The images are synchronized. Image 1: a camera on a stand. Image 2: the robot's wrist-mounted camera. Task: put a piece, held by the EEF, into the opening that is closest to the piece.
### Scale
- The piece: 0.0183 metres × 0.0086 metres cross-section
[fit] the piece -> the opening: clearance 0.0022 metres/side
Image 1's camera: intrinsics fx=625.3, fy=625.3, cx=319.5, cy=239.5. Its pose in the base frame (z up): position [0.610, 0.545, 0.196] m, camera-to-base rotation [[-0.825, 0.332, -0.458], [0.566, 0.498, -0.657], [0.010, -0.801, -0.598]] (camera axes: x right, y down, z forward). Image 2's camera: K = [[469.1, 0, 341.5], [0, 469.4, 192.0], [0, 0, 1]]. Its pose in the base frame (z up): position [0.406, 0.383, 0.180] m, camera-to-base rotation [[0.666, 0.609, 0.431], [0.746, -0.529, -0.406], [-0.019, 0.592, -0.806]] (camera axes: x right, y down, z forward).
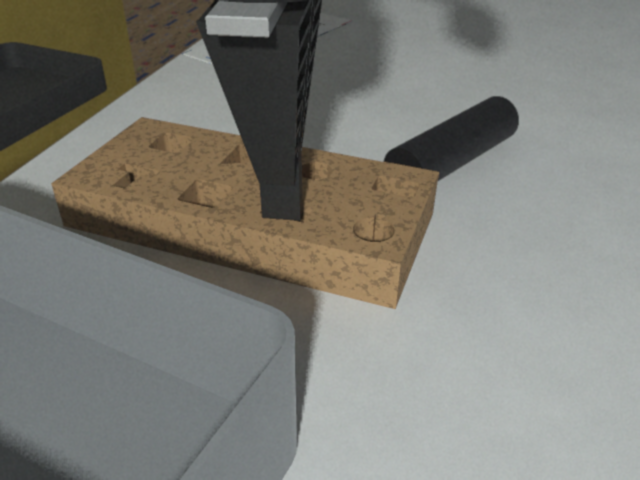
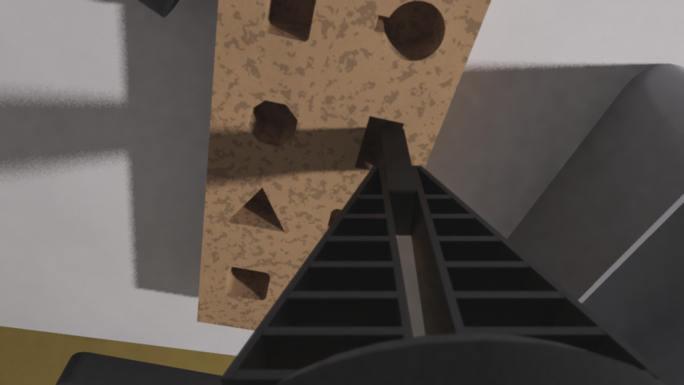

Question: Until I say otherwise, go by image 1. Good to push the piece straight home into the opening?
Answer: No. Twist the piece 13° clockwise, as seen from its tail end. Move the piece 0.19 cm to the right and 0.42 cm away from the viewer. Then guide it straight in.
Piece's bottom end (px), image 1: [282, 215]
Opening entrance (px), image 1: [286, 210]
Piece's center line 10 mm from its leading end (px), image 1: [281, 197]
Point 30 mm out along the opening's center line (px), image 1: [284, 155]
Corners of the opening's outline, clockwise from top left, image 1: [270, 199], [313, 208], [303, 222], [259, 213]
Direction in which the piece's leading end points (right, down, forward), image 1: [0.00, 0.79, 0.61]
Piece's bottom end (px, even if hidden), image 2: [390, 149]
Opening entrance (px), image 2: [378, 146]
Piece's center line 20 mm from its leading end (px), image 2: [395, 179]
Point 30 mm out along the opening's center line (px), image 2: [382, 193]
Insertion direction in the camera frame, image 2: [0.02, -0.59, 0.81]
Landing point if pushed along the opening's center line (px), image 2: [390, 148]
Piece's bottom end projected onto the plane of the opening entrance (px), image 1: [282, 215]

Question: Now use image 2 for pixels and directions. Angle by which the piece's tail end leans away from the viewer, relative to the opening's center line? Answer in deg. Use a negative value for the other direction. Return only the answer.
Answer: +1
